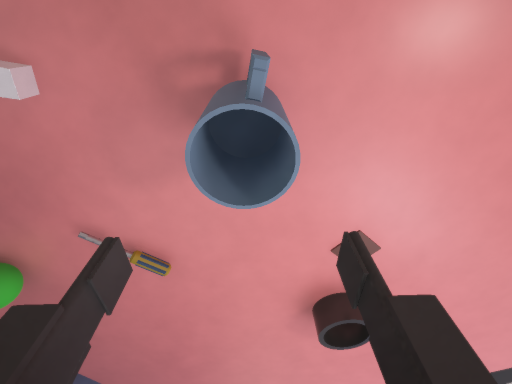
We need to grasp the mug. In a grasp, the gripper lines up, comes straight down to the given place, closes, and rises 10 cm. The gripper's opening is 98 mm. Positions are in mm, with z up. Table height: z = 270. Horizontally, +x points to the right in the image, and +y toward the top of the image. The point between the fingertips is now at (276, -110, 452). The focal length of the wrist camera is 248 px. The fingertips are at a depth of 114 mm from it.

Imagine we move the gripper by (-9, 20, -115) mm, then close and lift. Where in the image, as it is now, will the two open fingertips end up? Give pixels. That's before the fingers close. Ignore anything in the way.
(169, 130) and (290, 127)

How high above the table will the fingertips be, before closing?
67 mm

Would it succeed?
No.
